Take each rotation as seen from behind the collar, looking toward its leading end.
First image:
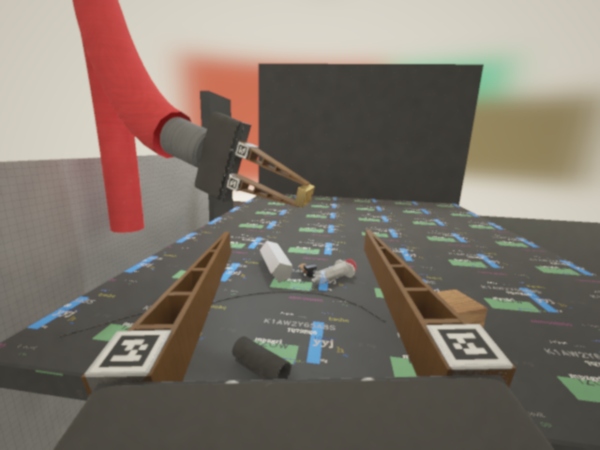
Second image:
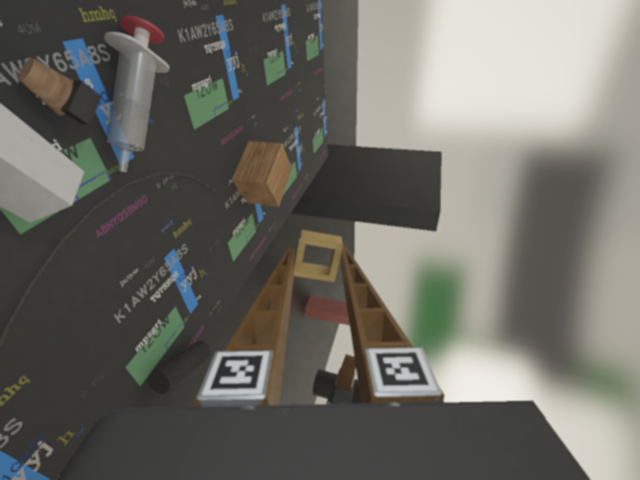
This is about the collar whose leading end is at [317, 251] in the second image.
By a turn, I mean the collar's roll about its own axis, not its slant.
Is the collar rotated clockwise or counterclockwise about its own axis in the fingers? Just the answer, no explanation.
Clockwise
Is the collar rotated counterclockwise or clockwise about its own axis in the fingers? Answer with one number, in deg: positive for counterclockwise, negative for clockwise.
-11
